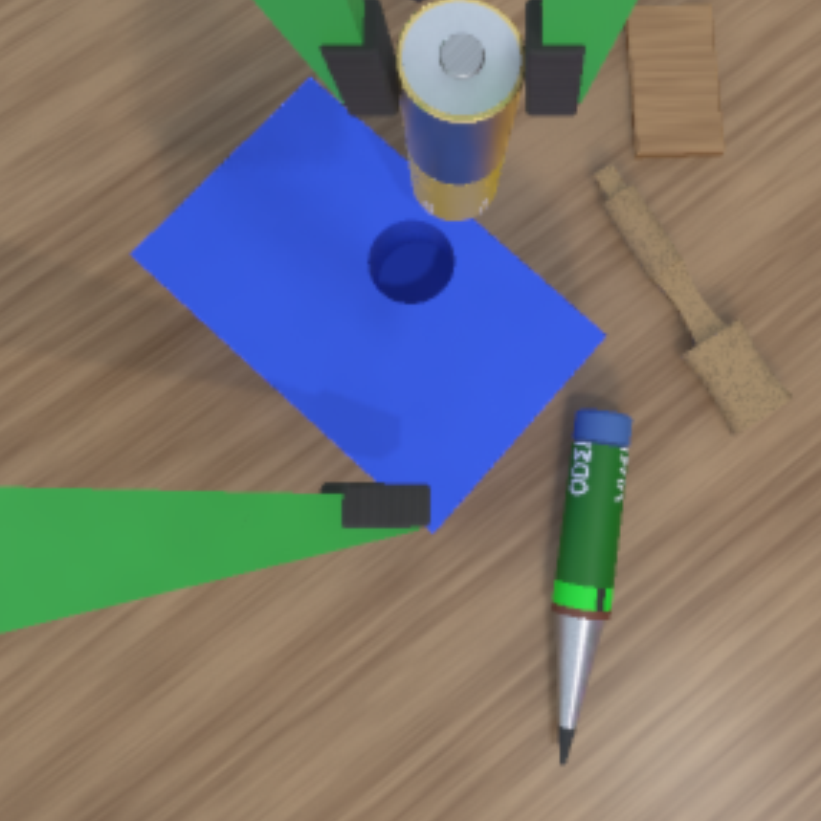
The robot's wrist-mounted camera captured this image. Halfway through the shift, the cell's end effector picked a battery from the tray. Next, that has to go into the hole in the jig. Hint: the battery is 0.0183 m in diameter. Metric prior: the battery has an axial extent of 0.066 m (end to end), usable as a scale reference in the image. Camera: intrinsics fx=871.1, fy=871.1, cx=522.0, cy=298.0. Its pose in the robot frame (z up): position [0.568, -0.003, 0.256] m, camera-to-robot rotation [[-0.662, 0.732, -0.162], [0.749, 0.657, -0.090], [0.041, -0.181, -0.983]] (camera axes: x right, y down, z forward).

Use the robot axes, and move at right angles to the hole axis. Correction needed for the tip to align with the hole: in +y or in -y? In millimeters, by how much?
0.2 mm -y
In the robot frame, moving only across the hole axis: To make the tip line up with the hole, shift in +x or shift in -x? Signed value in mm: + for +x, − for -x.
16.4
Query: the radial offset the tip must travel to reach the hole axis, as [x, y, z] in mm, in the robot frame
[16.4, -0.2, 0.0]
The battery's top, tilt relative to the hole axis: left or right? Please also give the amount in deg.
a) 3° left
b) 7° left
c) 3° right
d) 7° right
c
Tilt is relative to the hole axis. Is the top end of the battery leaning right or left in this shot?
Right.
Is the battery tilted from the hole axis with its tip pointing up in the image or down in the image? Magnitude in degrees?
3° up
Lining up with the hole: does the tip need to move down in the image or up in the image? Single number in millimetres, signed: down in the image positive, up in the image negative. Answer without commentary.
12.2
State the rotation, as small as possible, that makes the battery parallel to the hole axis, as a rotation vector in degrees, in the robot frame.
[4, 0, 0]
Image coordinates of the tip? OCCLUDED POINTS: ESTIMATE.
[454, 179]
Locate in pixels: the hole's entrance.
[411, 261]
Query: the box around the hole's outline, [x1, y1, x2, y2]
[368, 220, 454, 303]
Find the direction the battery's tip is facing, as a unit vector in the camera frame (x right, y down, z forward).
[-0.09, 0.12, 0.99]
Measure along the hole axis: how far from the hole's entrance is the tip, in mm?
Hard to tell when looking along the axis: about 22 to 44 mm. A side view would settle it.
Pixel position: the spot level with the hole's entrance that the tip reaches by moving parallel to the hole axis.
[458, 212]
